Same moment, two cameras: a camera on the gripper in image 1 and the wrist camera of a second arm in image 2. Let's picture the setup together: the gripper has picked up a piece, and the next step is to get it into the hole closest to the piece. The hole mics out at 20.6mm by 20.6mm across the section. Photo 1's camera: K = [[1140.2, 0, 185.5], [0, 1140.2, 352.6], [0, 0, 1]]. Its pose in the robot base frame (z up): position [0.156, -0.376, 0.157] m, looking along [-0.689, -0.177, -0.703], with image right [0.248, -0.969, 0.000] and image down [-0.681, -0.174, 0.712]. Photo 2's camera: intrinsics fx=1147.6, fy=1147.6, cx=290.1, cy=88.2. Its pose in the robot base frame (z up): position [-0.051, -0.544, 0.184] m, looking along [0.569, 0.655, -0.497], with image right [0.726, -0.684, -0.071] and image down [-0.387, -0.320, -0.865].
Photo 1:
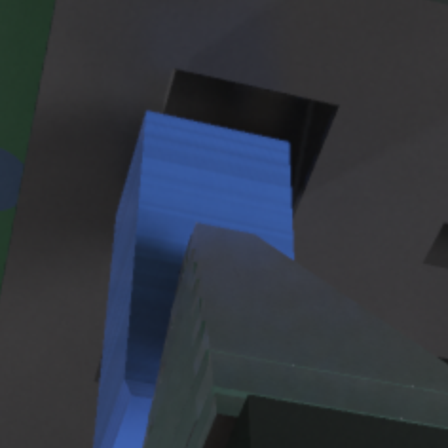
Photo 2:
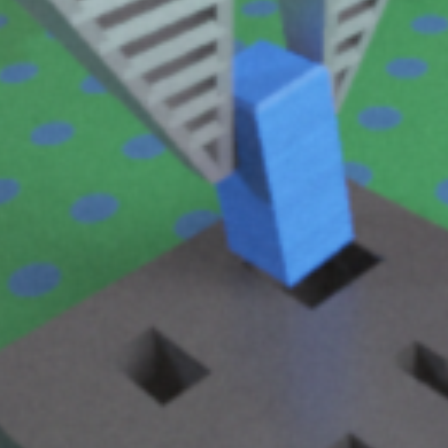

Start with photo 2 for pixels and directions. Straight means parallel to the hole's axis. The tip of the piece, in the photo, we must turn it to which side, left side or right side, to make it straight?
left

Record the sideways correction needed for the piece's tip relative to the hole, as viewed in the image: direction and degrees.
Left, 4°

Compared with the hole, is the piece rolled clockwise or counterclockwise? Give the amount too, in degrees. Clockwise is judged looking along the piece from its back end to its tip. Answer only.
0°

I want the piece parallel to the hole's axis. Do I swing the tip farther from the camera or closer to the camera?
closer

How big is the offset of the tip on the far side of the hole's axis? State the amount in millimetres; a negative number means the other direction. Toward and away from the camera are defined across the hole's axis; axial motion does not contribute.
1.9

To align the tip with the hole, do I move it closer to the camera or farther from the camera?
closer
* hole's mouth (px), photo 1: (233, 156)
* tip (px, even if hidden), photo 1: (199, 174)
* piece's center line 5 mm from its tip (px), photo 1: (198, 201)
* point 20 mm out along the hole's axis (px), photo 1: (238, 257)
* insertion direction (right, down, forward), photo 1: [0.00, -0.71, 0.70]
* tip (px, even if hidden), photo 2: (291, 246)
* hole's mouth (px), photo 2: (312, 261)
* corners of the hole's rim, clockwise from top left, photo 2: (242, 264), (313, 219), (383, 259), (311, 308)
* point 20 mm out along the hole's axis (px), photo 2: (306, 182)
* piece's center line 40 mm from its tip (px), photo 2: (261, 86)
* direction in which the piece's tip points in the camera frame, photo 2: [0.14, 0.83, 0.54]
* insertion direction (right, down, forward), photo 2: [0.07, 0.86, 0.50]
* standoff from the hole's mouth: 2.9 mm
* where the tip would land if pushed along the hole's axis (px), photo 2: (292, 257)
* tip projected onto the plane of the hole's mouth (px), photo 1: (199, 161)

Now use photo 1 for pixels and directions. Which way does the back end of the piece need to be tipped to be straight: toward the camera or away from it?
The back end needs to be tipped toward the camera.
